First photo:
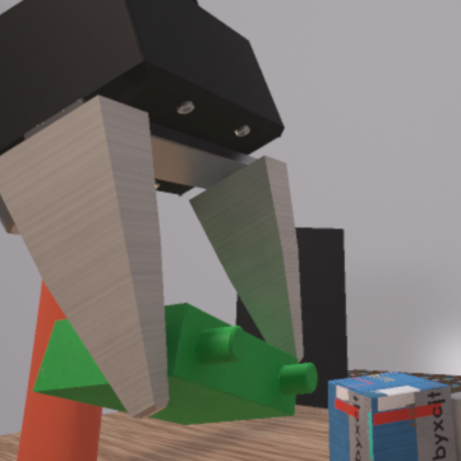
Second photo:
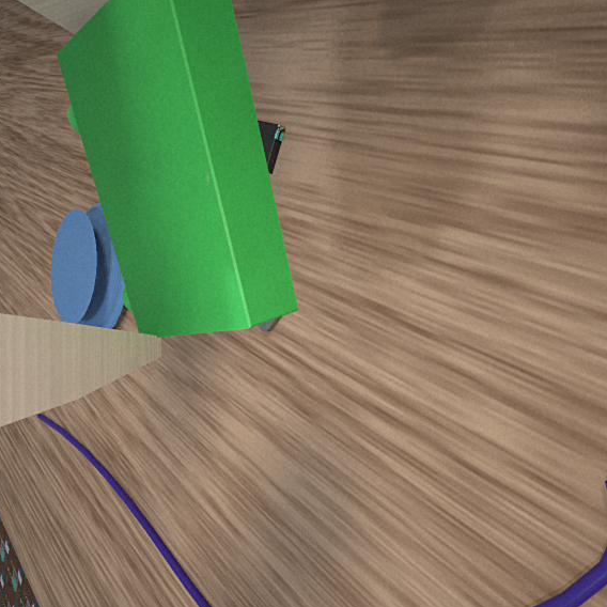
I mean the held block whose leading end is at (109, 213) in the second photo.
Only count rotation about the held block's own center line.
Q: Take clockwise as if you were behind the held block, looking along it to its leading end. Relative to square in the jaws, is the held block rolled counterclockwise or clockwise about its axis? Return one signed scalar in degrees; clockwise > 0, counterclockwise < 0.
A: -18
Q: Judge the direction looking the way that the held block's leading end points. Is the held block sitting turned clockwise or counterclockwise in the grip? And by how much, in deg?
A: Counterclockwise, 18 degrees
